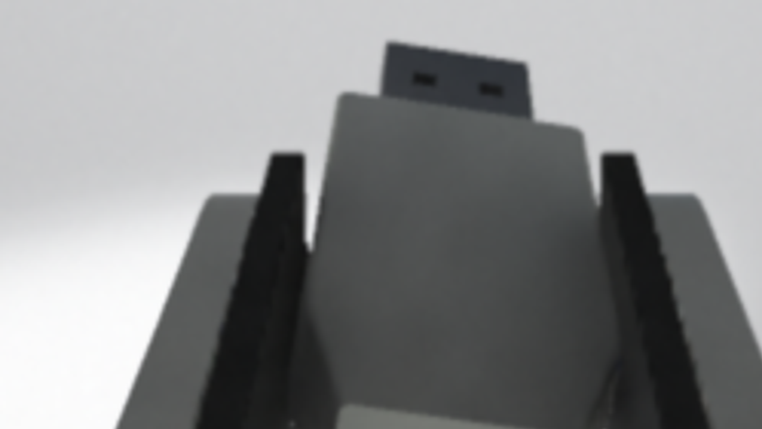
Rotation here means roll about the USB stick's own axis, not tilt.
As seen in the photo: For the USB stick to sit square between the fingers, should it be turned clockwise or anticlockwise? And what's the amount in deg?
Anticlockwise, 10 degrees

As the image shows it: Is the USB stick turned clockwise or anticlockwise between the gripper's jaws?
Clockwise
